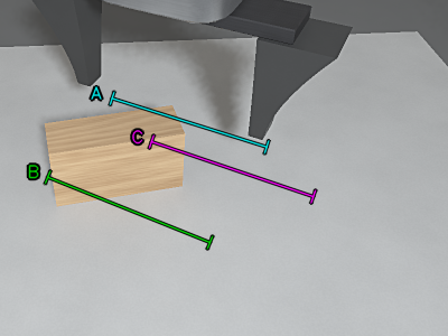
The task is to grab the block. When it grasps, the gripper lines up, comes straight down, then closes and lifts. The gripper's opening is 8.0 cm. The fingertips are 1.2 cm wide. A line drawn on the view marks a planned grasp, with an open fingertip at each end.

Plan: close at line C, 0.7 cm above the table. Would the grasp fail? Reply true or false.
true
